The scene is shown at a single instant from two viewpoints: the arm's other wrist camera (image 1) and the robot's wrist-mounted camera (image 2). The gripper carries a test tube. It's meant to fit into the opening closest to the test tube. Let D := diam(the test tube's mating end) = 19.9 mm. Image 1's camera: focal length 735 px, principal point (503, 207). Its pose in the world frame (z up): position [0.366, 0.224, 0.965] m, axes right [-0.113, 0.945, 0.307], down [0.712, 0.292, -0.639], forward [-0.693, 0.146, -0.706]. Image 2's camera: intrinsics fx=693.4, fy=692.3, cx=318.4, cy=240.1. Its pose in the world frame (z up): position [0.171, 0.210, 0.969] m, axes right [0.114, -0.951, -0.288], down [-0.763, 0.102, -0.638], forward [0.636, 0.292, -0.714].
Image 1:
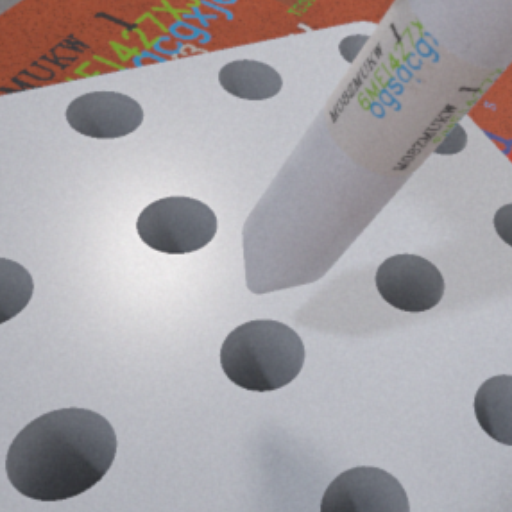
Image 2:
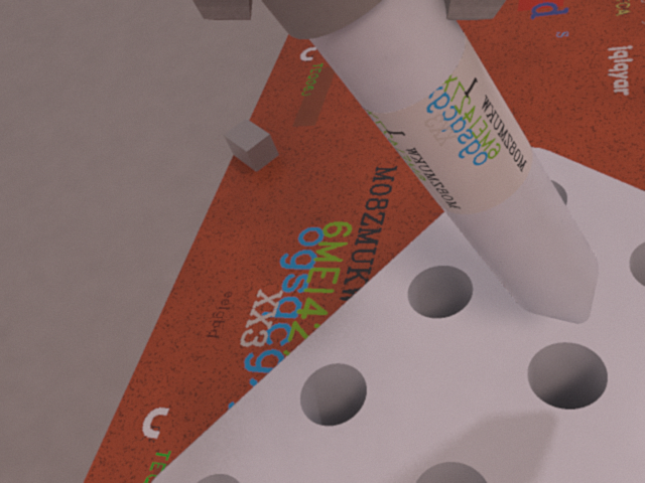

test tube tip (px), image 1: (257, 284)
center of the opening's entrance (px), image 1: (263, 354)
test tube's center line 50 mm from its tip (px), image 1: (360, 151)
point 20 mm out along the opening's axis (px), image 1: (269, 311)
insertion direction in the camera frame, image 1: [-0.31, 0.64, 0.71]
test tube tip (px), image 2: (579, 314)
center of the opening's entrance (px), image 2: (566, 374)
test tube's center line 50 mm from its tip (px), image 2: (494, 190)
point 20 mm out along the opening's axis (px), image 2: (564, 334)
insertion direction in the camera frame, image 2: [0.29, 0.64, 0.71]
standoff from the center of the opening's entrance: 28.9 mm
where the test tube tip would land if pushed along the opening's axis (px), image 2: (581, 374)
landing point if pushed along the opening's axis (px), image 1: (248, 349)
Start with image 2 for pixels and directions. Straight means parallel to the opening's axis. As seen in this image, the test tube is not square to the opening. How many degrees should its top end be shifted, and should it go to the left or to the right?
17 degrees, to the right
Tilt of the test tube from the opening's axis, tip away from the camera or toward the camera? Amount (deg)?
away, 4°
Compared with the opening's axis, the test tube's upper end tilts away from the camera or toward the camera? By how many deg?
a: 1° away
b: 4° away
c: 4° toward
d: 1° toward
c
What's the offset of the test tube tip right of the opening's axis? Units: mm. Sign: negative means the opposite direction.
3.7
